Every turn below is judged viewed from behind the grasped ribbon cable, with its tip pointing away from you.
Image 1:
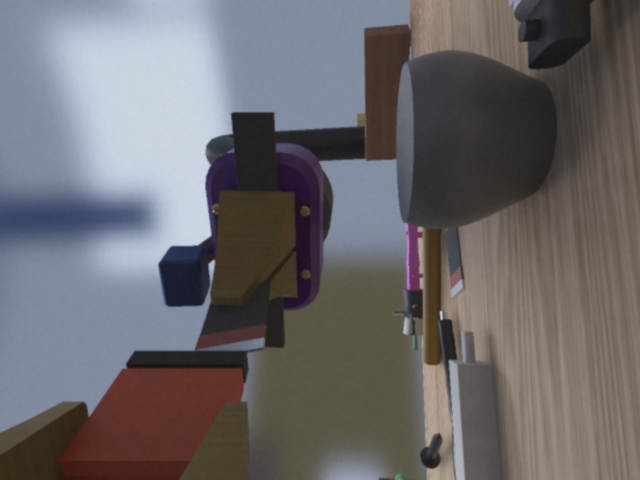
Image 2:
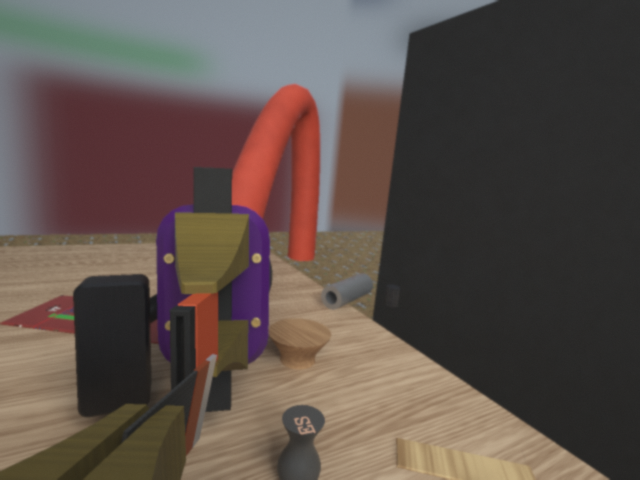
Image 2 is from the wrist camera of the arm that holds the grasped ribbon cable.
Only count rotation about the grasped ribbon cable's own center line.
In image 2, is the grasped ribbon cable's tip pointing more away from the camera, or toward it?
away

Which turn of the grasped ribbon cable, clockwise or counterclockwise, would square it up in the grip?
counterclockwise
